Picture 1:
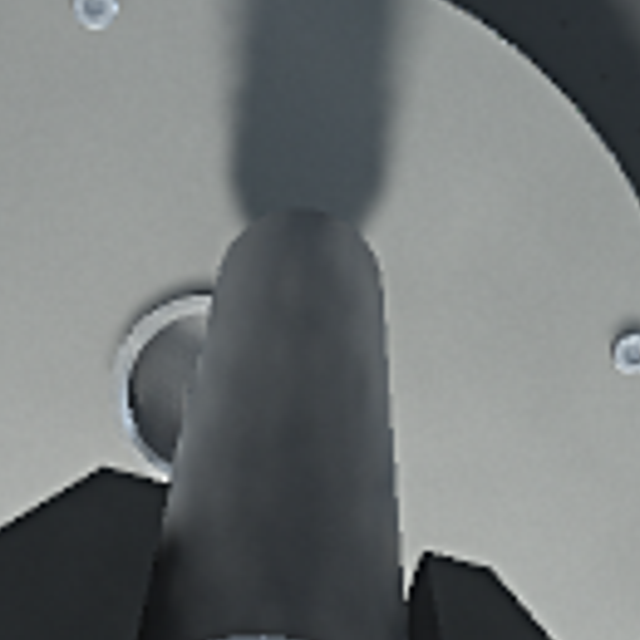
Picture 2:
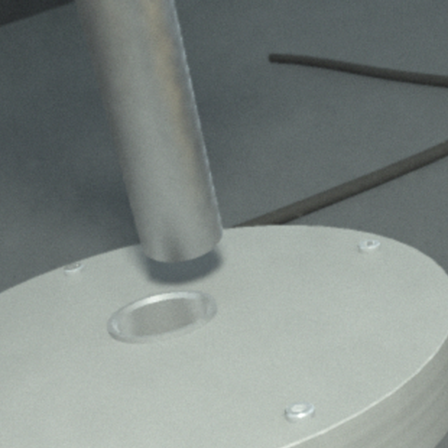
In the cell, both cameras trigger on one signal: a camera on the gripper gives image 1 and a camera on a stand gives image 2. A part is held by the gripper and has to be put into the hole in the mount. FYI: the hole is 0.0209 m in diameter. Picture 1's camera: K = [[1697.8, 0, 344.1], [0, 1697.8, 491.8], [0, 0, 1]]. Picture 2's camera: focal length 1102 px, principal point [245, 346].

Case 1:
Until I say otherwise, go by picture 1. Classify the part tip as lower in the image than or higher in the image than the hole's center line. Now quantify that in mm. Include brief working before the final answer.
Tip at [299, 289], hole at [210, 395]
Gap along the axis ≈ 11.2 mm
Pushed straight in, it lands at [296, 284]
Its miss has a component of 111.3 px toward the top of the picture
Scale that way ≈ 7.97 px/mm
Offset = 111.3 / 7.97 = 14.0 mm
Final answer: Higher, 14.0 mm
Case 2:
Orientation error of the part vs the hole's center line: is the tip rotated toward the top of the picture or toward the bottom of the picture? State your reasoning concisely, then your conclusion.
Tip at [299, 289]
50 mm back along its center line: [286, 449]
If it were straight, that would be at [319, 326]
The difference has a component of 125.1 px toward the bottom of the picture
At about 10.98 px/mm, that's 125.1 / 10.98 = 11.4 mm
Its back end leans asin(11.4 / 50) = 13° that way, so its tip points toward the top of the picture
Final answer: Up
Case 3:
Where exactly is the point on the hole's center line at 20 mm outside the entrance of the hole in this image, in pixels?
[207, 417]
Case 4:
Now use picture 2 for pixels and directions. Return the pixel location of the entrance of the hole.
[161, 313]
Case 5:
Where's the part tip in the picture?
[182, 238]
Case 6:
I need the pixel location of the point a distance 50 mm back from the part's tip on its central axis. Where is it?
[134, 39]
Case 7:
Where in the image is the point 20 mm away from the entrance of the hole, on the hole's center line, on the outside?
[142, 231]
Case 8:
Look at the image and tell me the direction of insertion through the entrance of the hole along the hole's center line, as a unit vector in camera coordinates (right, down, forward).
[0.18, 0.89, 0.42]
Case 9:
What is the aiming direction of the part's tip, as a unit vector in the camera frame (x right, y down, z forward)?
[0.17, 0.77, 0.62]
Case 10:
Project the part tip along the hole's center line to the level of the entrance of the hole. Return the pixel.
[191, 281]
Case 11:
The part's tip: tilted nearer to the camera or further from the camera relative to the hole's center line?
Further
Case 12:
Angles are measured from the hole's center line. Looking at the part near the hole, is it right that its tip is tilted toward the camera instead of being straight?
No
